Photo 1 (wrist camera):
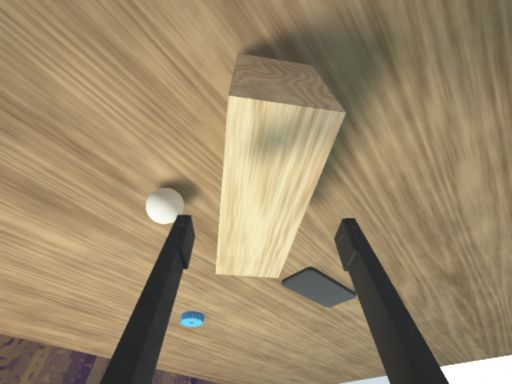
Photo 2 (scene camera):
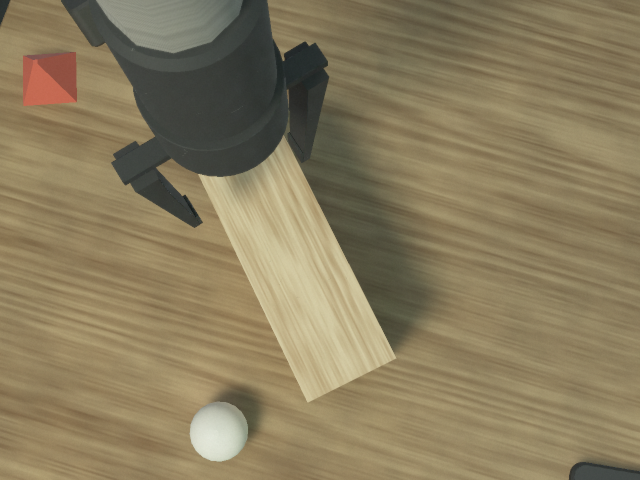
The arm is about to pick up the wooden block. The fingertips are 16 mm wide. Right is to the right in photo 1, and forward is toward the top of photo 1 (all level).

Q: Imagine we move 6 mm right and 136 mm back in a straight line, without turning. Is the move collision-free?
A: Yes
